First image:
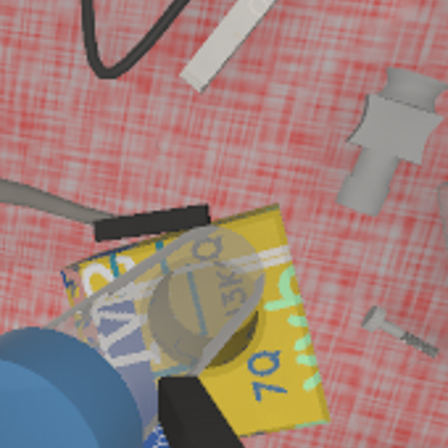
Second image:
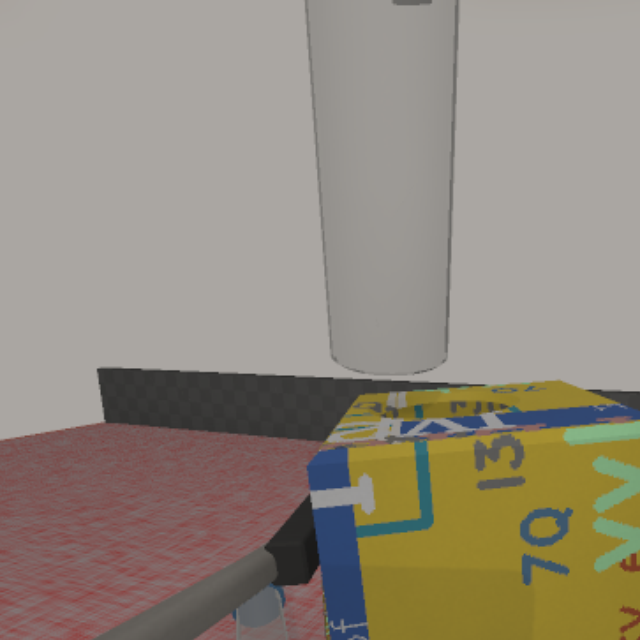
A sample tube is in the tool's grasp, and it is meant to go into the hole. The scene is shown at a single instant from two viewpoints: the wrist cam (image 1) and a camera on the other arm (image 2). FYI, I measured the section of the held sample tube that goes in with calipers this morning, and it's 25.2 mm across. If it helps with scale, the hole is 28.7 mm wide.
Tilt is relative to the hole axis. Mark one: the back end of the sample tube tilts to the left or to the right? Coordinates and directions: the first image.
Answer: left

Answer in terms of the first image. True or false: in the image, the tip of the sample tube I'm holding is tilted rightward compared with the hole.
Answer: True

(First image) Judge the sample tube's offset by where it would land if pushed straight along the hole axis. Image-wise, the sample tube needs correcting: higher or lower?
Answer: Lower

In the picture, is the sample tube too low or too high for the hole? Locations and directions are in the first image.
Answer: It's too high in the picture.

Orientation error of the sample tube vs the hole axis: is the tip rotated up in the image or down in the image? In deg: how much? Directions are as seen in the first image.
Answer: 9° up

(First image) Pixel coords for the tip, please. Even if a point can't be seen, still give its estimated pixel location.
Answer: (213, 275)

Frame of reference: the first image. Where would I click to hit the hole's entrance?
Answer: (200, 317)

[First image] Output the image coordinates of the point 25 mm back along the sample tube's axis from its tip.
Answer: (178, 306)

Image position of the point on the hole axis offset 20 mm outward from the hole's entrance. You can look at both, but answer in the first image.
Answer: (193, 332)

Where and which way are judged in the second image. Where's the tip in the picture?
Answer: (390, 358)

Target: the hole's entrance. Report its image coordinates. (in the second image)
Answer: (445, 403)

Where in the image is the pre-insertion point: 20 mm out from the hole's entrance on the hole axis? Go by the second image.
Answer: (438, 309)

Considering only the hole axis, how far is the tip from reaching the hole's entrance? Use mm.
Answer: 10.0 mm

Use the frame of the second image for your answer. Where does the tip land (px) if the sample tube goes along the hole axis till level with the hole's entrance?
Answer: (395, 402)

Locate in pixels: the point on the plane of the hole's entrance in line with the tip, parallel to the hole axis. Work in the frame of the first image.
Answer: (216, 270)

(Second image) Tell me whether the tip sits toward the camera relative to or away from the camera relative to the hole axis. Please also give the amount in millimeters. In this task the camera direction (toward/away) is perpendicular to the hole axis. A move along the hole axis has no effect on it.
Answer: 6.8 mm away
